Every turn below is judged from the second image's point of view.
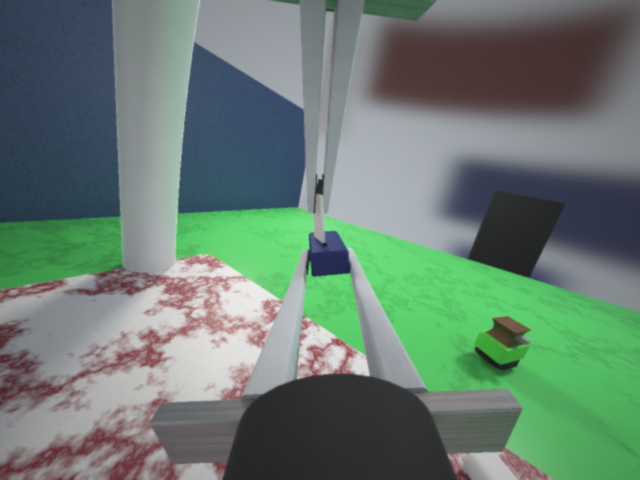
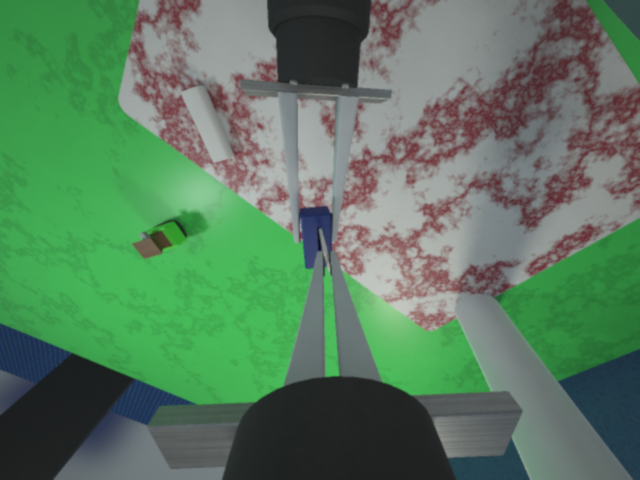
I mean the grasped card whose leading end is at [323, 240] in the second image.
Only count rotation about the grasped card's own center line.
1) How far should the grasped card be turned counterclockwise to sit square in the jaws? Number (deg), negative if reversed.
-11
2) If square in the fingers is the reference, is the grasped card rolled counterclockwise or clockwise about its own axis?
counterclockwise
